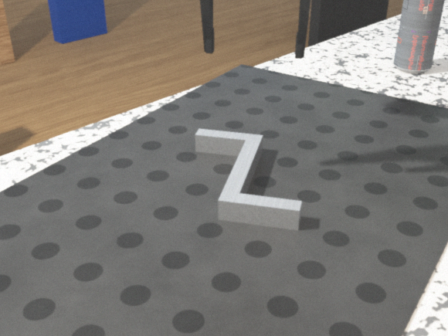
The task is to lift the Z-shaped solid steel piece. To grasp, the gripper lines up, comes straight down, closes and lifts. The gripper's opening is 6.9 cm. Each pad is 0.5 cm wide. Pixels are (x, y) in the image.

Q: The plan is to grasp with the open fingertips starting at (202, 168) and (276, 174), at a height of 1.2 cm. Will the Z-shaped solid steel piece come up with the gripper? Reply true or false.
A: true
